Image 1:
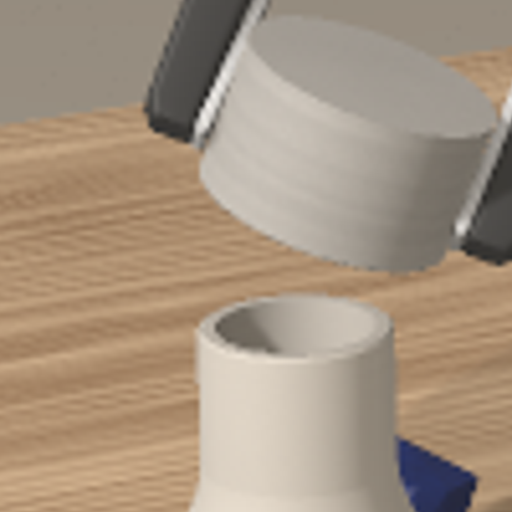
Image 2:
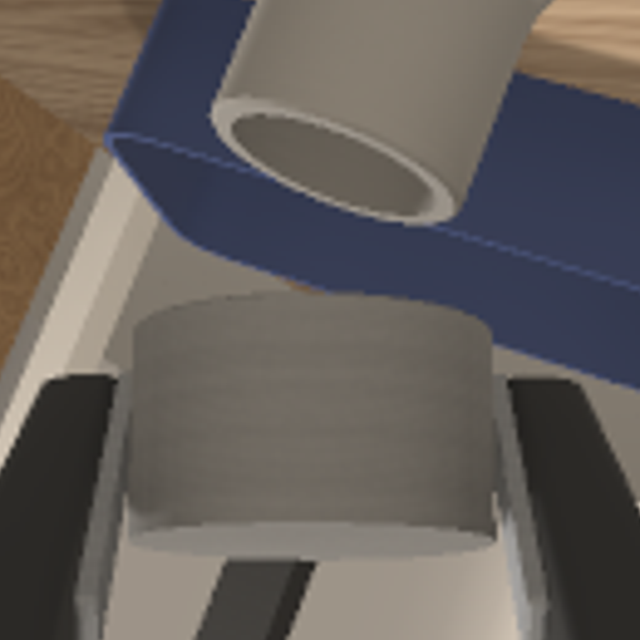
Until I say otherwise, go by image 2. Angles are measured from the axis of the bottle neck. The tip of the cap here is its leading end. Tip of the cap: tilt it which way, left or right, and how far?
21° to the right
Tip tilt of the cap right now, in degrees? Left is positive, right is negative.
+21°
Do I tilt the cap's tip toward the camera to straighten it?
Yes.
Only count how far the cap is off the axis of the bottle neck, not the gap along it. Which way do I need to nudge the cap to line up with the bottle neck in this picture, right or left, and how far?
Left, 3.3 mm
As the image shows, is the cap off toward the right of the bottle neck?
Yes
